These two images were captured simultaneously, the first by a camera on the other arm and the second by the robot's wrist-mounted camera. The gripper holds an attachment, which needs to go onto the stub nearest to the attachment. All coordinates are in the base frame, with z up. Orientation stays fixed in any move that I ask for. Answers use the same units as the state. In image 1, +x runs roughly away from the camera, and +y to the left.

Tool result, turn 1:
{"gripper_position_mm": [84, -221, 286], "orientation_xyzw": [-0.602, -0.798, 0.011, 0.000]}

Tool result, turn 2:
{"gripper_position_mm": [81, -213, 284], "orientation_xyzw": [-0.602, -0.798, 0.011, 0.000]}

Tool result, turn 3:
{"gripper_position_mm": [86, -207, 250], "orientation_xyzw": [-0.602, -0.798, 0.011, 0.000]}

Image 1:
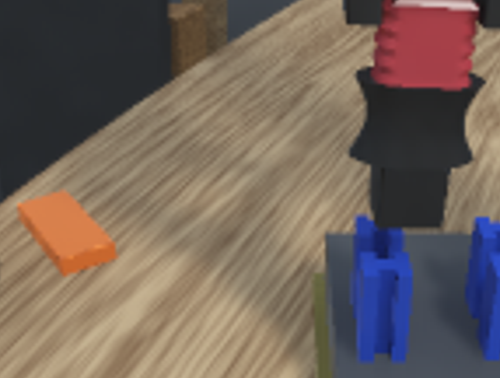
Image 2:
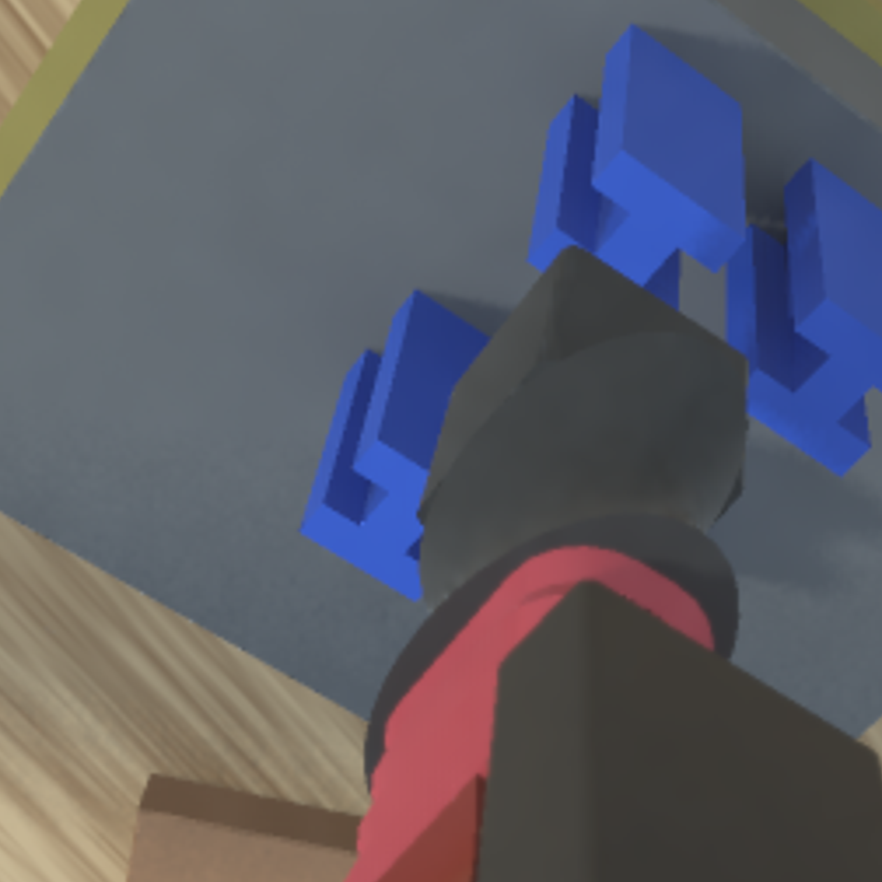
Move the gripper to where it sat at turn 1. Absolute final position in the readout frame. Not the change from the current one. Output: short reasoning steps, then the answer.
Now at [86, -207, 250]
Move by [-2, -14, 36]
x: 86 - 2 = 84
y: -207 - 14 = -221
z: 250 + 36 = 286
=> [84, -221, 286]
